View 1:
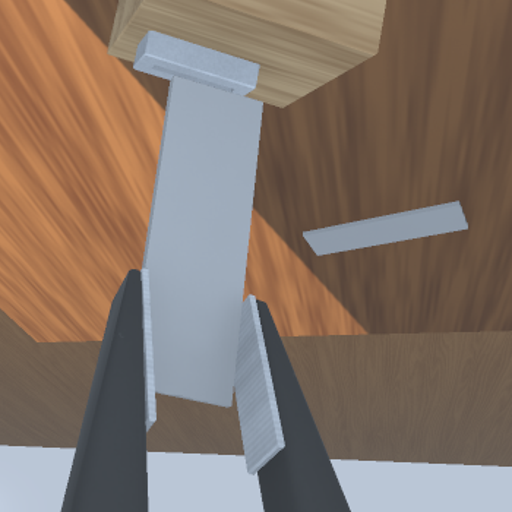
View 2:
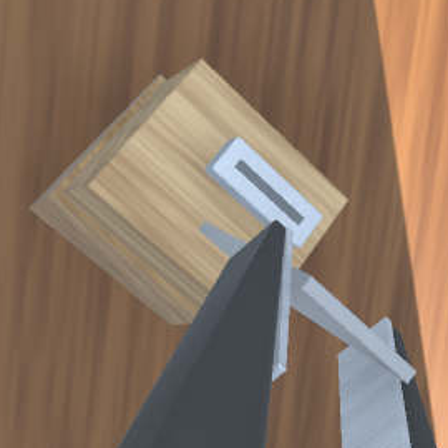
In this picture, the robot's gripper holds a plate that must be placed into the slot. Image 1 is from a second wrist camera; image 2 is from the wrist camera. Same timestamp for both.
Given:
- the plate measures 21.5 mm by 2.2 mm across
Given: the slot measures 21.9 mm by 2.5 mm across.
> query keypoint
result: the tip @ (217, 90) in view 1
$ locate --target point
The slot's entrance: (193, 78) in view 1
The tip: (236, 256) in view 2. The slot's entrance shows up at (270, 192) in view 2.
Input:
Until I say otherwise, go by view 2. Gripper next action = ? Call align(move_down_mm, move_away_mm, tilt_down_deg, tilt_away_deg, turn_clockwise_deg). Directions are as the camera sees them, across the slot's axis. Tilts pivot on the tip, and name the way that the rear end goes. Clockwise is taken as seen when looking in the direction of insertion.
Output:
align(-14.4, 12.3, -7, 6, 0)
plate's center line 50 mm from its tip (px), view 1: (189, 307)
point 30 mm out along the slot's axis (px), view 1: (170, 192)
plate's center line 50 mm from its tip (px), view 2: (316, 304)
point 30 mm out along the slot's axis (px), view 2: (327, 186)
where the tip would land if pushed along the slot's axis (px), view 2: (222, 255)
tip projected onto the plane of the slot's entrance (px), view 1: (225, 50)
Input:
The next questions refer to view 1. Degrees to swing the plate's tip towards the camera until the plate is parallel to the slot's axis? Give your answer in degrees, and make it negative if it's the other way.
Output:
9
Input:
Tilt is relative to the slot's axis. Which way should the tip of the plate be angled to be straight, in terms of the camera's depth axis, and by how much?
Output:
Toward the camera, 9°
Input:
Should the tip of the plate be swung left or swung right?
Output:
It should be swung right.
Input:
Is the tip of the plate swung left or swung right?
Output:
It's swung left.
